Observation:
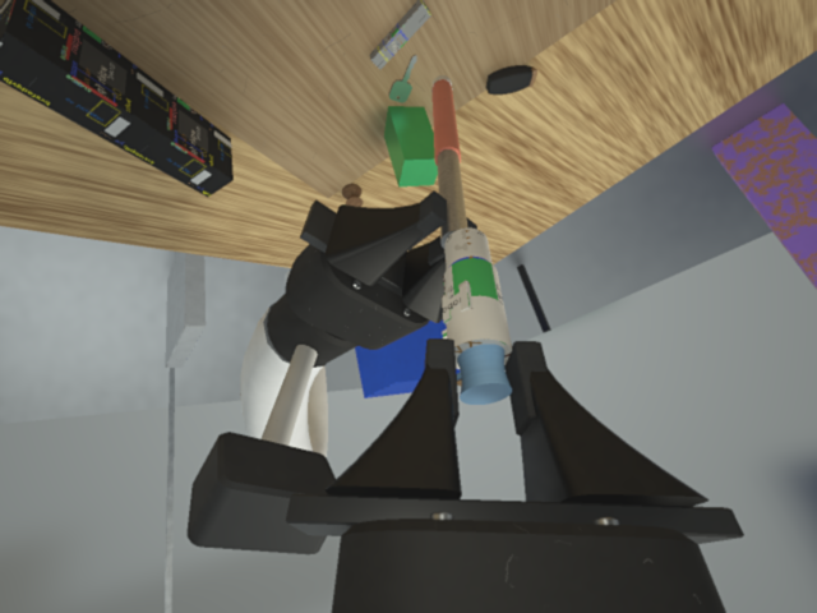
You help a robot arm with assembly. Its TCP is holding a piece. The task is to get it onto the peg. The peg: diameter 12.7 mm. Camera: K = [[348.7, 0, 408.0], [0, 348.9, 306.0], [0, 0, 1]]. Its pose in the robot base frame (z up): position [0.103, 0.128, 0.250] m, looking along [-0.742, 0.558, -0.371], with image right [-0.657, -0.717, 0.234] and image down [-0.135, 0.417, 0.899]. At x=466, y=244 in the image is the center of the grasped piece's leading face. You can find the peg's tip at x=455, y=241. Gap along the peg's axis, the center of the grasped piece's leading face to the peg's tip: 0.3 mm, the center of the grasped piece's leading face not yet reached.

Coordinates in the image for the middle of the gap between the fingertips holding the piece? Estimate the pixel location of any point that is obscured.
x=480, y=351
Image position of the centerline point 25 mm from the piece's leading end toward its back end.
x=471, y=285
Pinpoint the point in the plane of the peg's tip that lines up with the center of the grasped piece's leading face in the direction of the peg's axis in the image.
x=466, y=244
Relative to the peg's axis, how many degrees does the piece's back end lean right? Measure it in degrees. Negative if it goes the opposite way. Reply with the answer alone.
0
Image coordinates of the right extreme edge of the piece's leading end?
x=487, y=241
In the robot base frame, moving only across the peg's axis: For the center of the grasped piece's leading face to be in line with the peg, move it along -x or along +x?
+x
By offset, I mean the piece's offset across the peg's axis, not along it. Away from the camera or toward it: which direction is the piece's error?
Away from the camera.
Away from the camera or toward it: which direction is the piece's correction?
Toward the camera.
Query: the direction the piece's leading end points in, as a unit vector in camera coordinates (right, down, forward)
[0.02, -0.78, 0.63]
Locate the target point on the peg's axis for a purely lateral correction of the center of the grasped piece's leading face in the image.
x=455, y=242
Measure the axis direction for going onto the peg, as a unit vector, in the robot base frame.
[-0.37, 0.00, -0.93]
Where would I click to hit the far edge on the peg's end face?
x=456, y=252
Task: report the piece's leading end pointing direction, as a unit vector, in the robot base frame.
[-0.37, 0.01, -0.93]
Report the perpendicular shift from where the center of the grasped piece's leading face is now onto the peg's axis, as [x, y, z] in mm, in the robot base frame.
[4.2, 2.7, -1.7]
